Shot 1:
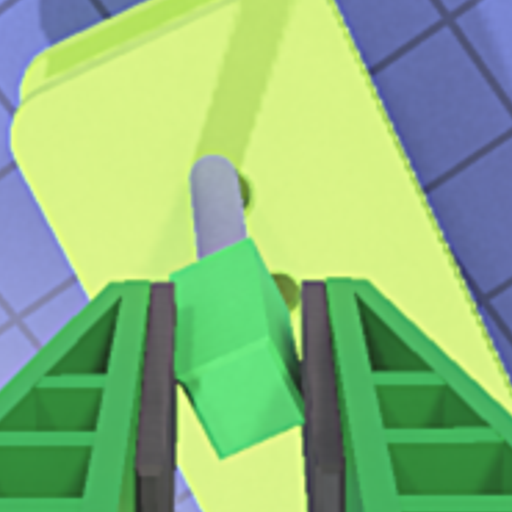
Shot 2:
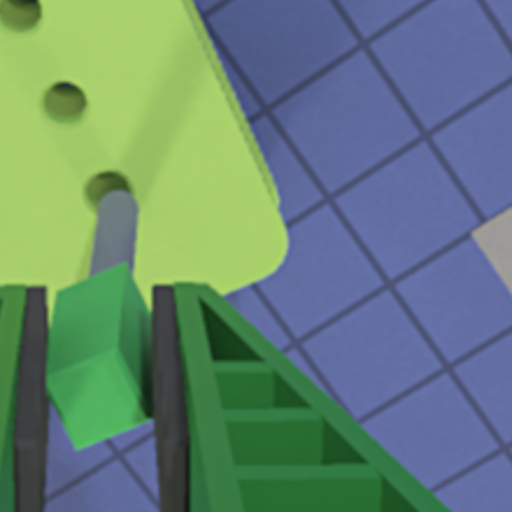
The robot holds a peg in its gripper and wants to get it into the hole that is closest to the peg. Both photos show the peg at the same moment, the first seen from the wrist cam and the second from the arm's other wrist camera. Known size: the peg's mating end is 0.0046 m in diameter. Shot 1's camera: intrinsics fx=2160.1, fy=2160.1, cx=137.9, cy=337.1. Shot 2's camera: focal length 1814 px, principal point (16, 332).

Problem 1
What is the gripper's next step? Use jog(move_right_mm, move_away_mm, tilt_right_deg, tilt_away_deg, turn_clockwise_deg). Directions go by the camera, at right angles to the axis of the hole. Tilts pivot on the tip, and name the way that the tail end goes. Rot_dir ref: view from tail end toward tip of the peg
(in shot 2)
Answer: jog(-1.3, -1.9, 1, 0, 0)
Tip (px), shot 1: (212, 177)
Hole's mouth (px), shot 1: (225, 196)
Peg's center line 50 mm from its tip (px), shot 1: (242, 387)
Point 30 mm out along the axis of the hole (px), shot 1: (233, 311)
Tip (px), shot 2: (118, 210)
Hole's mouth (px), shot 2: (108, 193)
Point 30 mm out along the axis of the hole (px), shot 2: (103, 287)
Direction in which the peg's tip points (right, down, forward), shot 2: [0.09, -0.38, 0.92]
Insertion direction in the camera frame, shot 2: [0.06, -0.38, 0.92]
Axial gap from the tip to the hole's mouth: 0 mm
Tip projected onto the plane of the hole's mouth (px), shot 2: (118, 209)
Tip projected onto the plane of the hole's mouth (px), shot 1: (212, 177)

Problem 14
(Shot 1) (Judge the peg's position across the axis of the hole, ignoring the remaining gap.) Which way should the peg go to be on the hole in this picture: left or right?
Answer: right

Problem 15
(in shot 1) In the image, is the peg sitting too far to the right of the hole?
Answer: No

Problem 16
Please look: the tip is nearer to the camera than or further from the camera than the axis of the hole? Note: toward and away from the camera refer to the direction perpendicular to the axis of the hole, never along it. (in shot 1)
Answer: Nearer
